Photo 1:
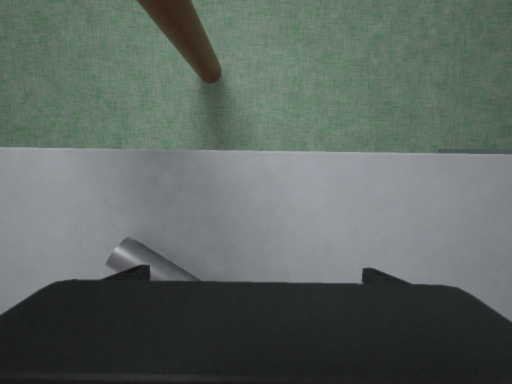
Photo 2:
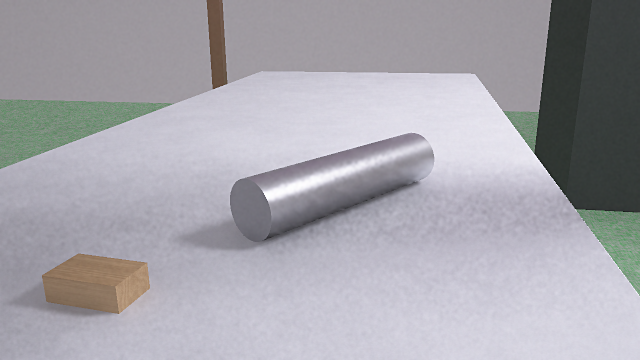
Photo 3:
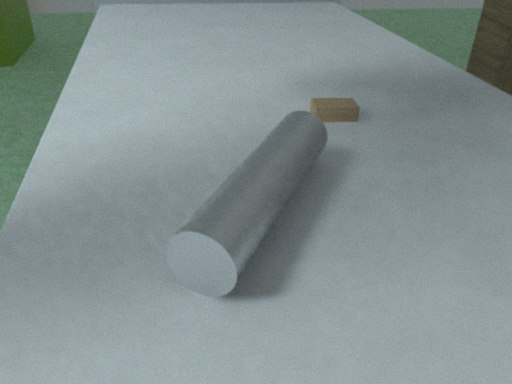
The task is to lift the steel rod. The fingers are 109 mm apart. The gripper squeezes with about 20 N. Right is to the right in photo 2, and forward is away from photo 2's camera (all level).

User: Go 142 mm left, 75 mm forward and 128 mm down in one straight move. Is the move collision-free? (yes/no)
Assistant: yes
